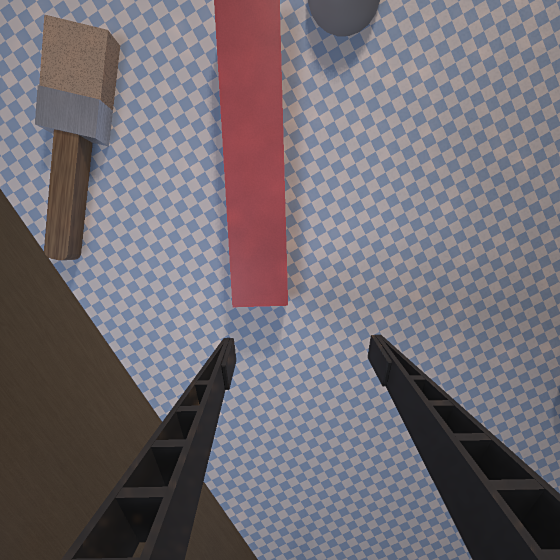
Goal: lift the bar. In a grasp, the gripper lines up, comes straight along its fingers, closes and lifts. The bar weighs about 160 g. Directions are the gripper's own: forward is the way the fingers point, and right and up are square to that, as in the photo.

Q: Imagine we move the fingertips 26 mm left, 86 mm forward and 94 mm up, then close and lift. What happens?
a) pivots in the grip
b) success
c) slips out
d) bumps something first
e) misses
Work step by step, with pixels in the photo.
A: Open fingertips: (206, 161) and (303, 159)
Their height above the table: 18 mm
Way in: clear.
The fingers overlap it by 5 mm from their tips.
Width at the pads: 41 mm
Once gripped, the pads press on it head-on.
Weight: about 160 g
Center of mass: (255, 169)
The pads can hold that.
Answer: b

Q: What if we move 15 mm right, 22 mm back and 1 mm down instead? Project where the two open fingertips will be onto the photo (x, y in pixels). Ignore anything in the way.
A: (262, 384) and (423, 381)

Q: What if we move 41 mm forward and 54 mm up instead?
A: (238, 229) and (354, 226)
